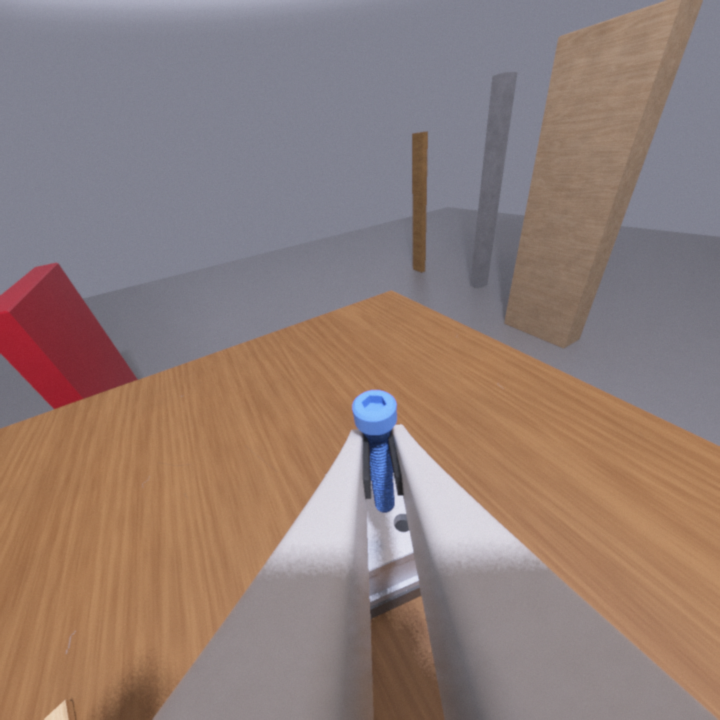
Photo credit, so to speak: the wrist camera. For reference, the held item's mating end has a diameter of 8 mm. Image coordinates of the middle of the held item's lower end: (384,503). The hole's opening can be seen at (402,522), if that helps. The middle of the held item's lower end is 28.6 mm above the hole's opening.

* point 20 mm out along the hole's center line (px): (401,498)

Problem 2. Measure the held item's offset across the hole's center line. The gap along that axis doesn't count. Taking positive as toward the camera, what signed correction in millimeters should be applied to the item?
-6.7 mm
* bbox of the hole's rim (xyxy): [393, 513, 412, 532]

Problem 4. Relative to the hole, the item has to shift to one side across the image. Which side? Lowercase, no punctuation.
right

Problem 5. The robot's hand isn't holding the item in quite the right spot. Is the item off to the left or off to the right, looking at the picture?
It's off to the left.

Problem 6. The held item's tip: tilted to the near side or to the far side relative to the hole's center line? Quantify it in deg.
0 degrees
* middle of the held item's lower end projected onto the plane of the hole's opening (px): (388,538)

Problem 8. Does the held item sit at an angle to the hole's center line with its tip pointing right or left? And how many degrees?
0 degrees
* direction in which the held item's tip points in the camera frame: [0.11, 0.81, 0.57]
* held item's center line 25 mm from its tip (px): (380,462)
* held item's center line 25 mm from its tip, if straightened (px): (380,462)
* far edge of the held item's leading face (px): (384,493)
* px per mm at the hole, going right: 2.2
